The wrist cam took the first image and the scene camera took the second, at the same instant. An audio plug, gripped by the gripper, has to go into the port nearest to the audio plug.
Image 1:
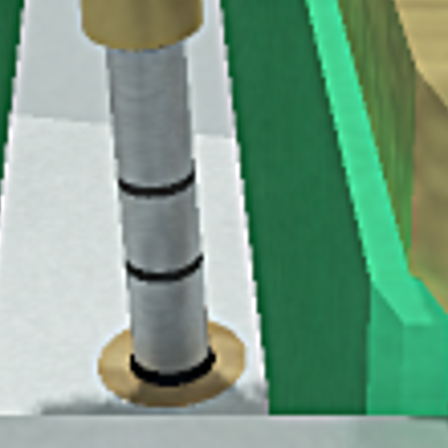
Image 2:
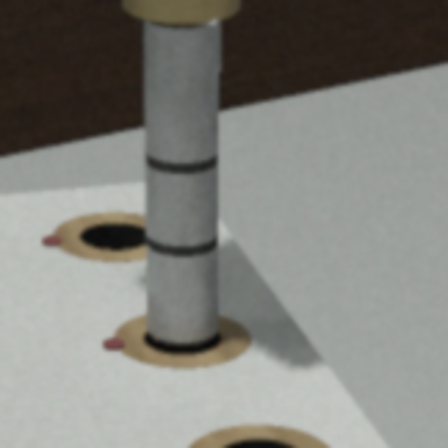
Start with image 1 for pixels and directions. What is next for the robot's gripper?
It's lined up and straight, so push it straight in.
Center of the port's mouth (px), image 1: (172, 360)
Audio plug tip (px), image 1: (172, 358)
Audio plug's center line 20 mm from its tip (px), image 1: (153, 138)
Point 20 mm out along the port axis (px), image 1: (151, 140)
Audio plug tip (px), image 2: (182, 337)
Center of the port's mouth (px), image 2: (182, 339)
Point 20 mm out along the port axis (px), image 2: (182, 123)
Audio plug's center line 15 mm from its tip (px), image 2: (182, 177)
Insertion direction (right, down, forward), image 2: [-0.03, 0.83, 0.56]
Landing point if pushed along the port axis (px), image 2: (182, 339)
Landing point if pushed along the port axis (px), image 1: (172, 360)
